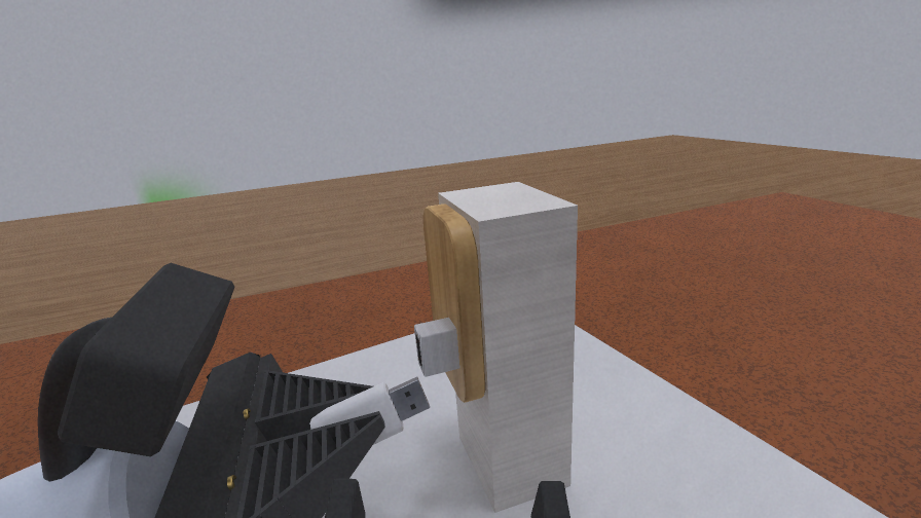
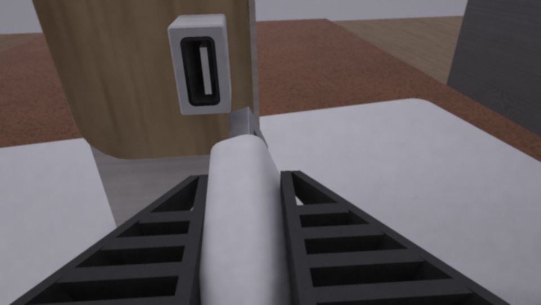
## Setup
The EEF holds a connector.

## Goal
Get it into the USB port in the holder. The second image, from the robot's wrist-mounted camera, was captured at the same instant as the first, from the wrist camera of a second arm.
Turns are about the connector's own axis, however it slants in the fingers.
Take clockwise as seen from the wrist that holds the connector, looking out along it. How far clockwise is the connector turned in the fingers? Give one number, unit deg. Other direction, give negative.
-19

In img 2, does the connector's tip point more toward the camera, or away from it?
away

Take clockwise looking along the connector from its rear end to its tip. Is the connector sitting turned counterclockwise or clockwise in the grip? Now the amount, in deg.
counterclockwise, 19°
